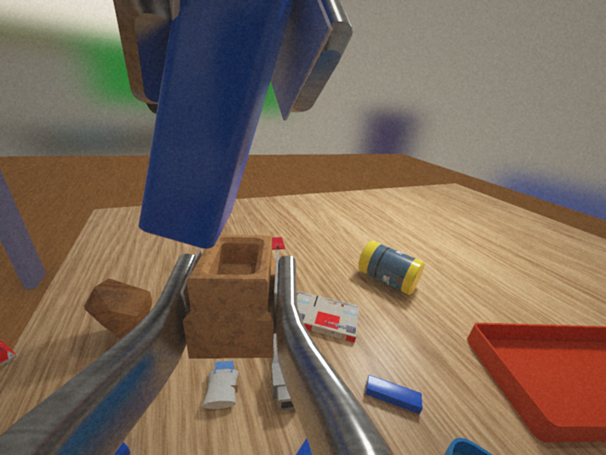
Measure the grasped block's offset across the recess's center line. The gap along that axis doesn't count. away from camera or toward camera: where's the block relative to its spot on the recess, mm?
toward camera, 20 mm
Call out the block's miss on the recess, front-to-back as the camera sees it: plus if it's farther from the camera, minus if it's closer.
-20 mm
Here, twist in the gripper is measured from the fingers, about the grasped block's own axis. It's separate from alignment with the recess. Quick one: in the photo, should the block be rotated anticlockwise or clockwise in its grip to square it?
It should be rotated anticlockwise in its grip.
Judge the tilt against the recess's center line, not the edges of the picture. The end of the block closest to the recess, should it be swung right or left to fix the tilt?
It should be swung right.
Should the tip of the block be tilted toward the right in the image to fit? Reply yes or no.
yes
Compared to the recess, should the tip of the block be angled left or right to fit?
Right.
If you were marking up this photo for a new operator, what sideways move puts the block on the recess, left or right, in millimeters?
Right, 8 mm
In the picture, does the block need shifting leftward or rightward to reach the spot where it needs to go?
It needs shifting rightward.
